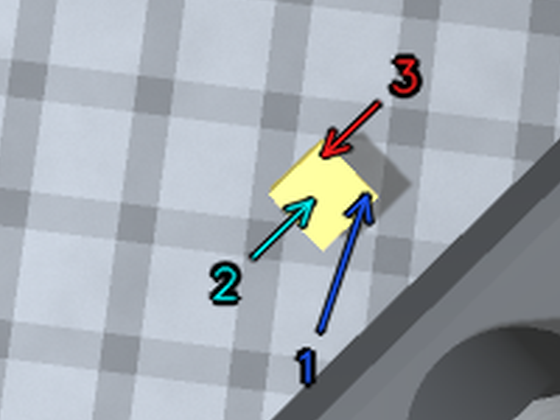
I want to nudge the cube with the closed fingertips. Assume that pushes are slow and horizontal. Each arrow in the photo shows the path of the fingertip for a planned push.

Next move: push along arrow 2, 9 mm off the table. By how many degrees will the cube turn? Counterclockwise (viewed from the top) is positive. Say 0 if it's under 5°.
0
